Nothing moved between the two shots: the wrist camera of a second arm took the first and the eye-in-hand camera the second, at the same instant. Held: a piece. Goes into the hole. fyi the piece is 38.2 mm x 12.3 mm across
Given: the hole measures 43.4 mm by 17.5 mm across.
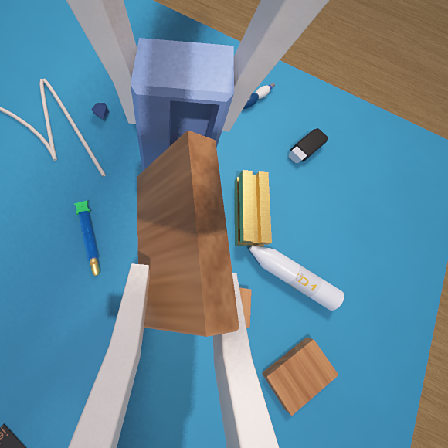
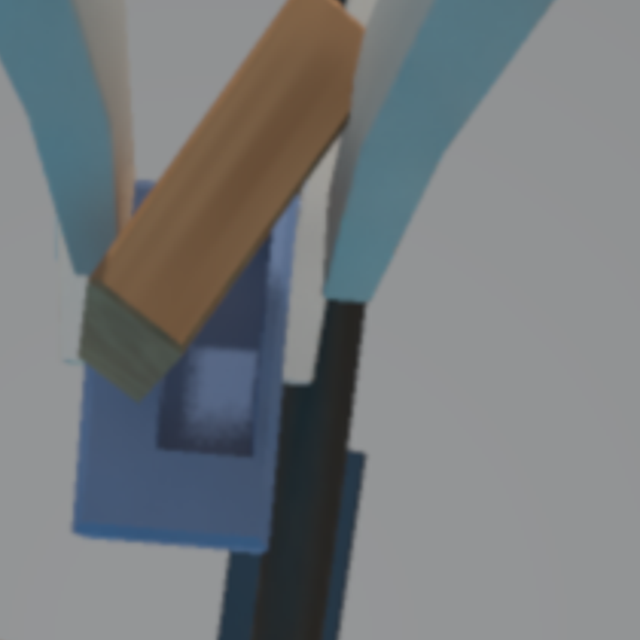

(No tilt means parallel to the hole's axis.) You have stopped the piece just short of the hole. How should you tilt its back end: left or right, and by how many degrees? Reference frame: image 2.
Left, 8°
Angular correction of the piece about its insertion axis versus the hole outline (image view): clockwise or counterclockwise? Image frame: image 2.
counterclockwise
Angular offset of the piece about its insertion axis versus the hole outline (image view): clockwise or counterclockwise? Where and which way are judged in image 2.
clockwise
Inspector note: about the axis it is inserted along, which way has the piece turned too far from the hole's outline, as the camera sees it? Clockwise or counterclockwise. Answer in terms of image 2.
clockwise
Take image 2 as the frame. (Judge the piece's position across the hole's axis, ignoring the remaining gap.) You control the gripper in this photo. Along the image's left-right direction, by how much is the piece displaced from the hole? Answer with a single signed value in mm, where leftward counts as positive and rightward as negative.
+6.5 mm
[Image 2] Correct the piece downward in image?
Yes
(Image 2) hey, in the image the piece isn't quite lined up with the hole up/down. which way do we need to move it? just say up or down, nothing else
down
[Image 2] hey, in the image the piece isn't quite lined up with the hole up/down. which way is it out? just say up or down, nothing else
up
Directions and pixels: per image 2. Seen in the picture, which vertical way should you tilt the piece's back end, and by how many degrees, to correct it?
Up, 5°
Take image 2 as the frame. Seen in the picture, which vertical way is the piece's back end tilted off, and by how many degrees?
Down, 5°
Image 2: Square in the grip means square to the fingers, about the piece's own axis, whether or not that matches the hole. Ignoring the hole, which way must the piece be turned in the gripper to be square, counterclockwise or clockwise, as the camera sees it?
It must be turned counterclockwise in the gripper.
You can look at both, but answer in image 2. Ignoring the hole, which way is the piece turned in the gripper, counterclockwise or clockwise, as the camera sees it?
It's turned clockwise in the gripper.
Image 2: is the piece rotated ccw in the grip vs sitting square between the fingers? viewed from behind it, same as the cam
no
